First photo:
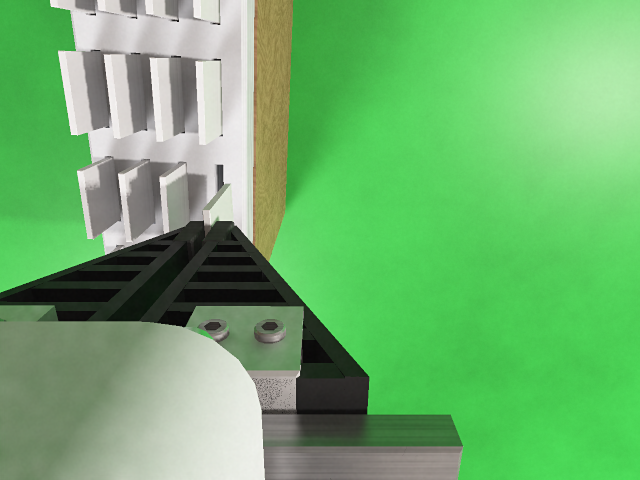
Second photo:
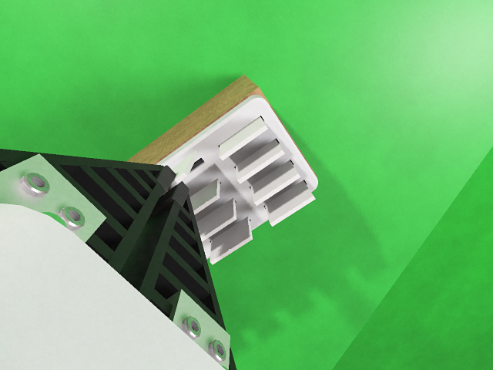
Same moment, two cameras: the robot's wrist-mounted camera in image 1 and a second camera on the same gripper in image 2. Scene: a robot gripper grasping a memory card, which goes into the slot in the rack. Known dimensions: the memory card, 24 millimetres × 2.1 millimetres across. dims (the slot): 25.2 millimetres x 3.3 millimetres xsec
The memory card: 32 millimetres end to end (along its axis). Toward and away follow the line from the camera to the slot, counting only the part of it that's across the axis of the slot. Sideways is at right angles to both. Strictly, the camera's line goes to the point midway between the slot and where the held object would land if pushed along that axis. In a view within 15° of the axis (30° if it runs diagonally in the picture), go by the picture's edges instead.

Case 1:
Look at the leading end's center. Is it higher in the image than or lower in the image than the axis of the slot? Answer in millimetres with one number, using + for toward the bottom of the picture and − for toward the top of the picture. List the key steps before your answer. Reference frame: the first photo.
Leading end at (230, 216), slot at (219, 197)
Gap along the axis ≈ 10.1 mm
Pushed straight in, it lands at (236, 207)
Its miss has a component of 9.4 px toward the bottom of the picture
Scale that way ≈ 2.56 px/mm
Offset = 9.4 / 2.56 = 3.7 mm
So: 3.7
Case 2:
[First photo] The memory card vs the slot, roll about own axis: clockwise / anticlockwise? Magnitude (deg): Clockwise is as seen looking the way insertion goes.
anticlockwise, 3°
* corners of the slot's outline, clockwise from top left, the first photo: (214, 164), (223, 164), (224, 229), (216, 228)
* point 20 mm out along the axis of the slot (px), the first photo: (204, 216)
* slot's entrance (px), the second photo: (183, 174)
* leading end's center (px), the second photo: (177, 167)
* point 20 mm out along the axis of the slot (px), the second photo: (178, 189)
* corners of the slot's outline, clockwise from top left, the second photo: (161, 185), (201, 157), (205, 162), (165, 190)
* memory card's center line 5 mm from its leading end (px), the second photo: (175, 170)
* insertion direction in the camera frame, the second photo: [-0.07, -0.36, 0.93]
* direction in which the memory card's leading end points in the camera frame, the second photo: [-0.01, -0.36, 0.93]
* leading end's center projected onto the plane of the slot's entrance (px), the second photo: (180, 160)
